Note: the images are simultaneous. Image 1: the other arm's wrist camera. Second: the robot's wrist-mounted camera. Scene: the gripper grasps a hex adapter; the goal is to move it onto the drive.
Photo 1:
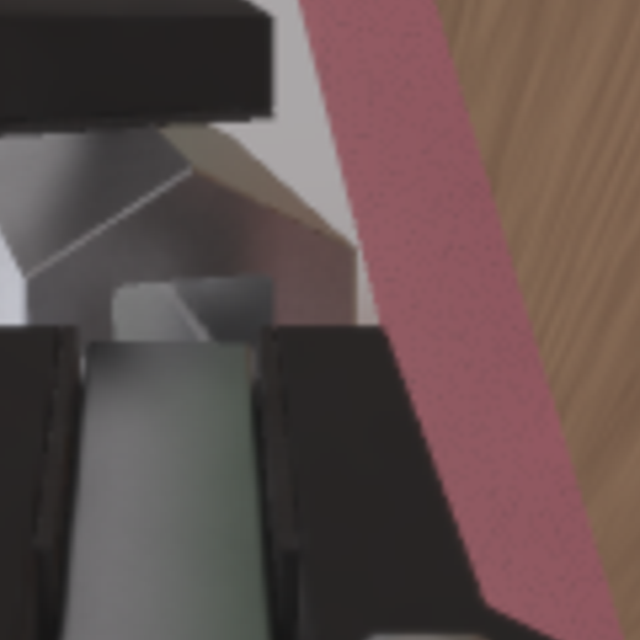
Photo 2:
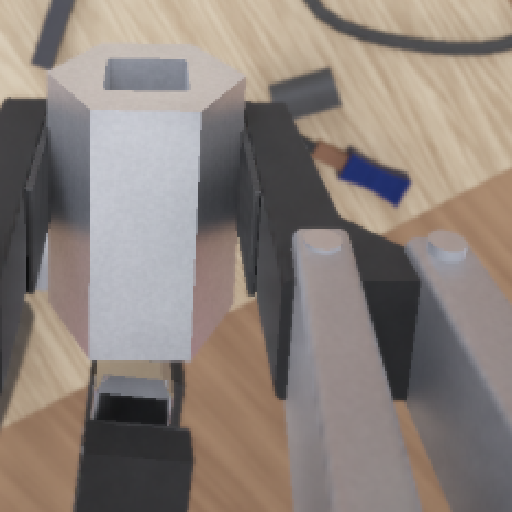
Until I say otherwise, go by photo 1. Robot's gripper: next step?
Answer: Tilt the hex adapter's back end 13 deg right and 6 deg toward the camera, pivoting on its leading end. Shift the hex adapter 2.1 mm left. Then guide it straight on.
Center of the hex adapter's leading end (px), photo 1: (195, 359)
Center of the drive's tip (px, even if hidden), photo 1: (168, 409)
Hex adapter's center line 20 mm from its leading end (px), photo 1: (144, 286)
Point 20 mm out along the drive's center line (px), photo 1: (168, 301)
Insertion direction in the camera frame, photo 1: [0.02, 0.24, -0.97]
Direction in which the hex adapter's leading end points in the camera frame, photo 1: [0.24, 0.13, -0.96]
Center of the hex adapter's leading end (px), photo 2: (141, 305)
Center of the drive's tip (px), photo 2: (135, 363)
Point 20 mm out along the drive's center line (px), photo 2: (150, 246)
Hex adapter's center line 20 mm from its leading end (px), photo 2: (143, 199)
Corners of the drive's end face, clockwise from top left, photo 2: (105, 344), (165, 350), (168, 383), (103, 377)
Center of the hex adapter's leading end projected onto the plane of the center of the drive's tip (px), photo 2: (134, 356)
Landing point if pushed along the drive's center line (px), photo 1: (196, 411)
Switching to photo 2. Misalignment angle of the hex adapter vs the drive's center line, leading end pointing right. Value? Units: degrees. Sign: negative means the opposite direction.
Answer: 5
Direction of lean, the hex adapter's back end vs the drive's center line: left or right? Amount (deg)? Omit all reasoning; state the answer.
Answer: 5 deg left
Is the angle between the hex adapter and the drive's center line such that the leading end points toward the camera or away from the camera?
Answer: Away
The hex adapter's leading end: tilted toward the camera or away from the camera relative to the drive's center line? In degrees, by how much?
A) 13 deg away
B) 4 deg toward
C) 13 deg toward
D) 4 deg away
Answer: A
